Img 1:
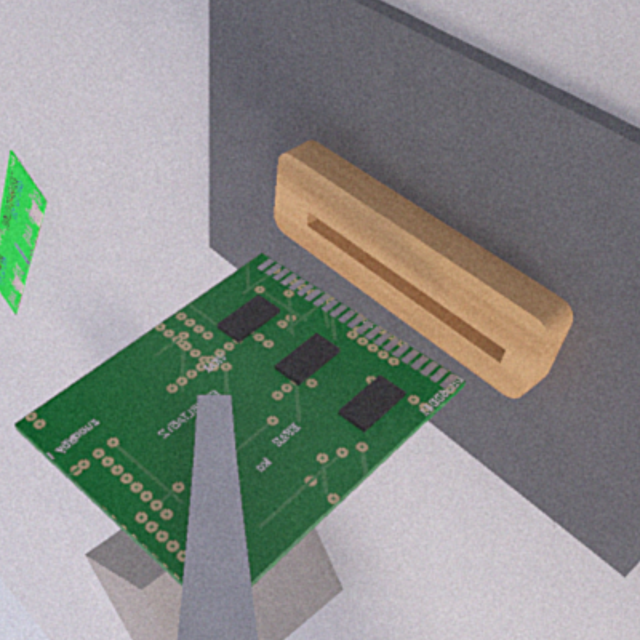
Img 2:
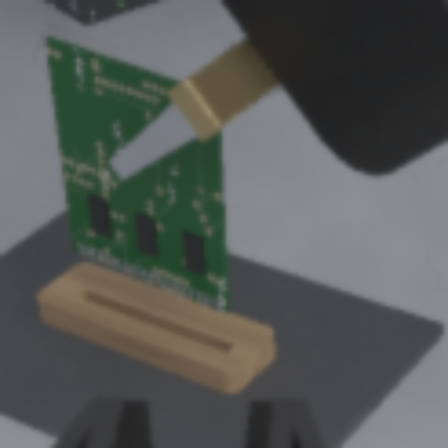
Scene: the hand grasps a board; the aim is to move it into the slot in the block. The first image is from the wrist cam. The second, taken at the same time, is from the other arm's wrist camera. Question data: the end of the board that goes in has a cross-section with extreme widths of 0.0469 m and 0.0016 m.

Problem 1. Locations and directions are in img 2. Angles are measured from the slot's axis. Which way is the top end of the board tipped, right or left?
It's tipped right.

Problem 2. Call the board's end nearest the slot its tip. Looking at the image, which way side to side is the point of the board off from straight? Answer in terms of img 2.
Left

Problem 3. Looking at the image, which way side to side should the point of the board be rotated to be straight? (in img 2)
Right

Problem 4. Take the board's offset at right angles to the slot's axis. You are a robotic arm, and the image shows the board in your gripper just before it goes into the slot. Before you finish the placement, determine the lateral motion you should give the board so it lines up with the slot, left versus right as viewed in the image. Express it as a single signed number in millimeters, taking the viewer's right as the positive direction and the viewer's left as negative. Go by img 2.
-0.7 mm

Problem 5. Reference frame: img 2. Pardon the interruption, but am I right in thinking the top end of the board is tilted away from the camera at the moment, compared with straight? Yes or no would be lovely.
No
